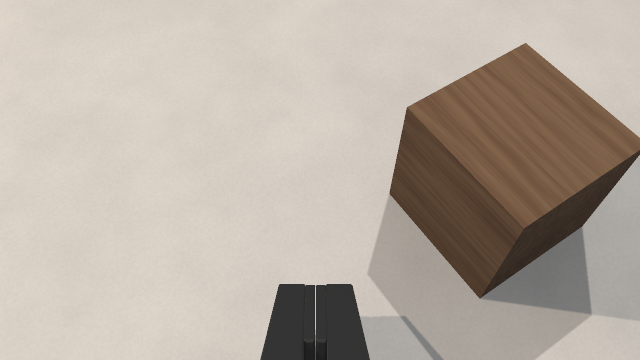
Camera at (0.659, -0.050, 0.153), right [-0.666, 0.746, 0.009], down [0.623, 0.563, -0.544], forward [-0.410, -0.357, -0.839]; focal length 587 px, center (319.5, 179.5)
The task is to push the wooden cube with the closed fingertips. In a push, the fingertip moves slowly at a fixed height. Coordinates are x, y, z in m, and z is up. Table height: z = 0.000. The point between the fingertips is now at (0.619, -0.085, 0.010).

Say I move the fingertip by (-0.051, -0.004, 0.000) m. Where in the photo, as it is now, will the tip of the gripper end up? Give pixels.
(421, 179)

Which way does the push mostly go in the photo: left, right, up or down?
up

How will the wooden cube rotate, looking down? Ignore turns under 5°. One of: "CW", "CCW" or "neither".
CW

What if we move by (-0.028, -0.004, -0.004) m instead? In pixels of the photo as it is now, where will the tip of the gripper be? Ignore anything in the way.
(371, 238)

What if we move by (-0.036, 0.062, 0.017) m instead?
(636, 349)

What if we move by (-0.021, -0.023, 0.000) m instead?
(305, 208)

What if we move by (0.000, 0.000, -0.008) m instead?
(315, 322)
